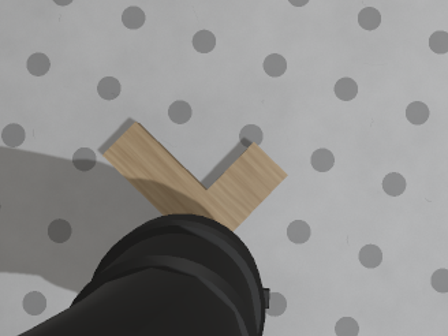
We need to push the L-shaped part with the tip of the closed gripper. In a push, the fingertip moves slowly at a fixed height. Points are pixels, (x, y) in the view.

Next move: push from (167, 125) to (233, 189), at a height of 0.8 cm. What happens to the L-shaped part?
It slides, and turns clockwise by about 20° (seen from above).
